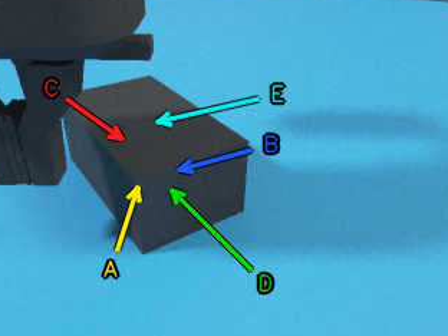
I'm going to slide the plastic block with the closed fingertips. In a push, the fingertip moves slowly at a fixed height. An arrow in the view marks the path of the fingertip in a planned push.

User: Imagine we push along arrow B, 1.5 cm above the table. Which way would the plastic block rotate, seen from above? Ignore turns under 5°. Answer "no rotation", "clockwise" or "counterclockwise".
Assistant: clockwise
